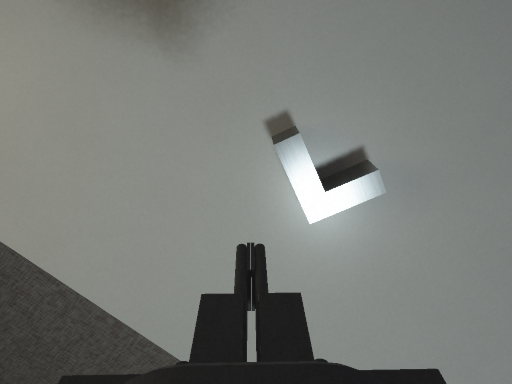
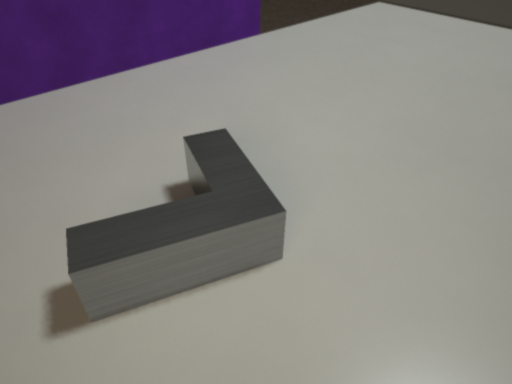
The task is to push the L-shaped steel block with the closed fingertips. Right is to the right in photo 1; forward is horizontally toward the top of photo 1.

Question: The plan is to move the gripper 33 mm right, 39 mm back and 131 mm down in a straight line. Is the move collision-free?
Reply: Yes.
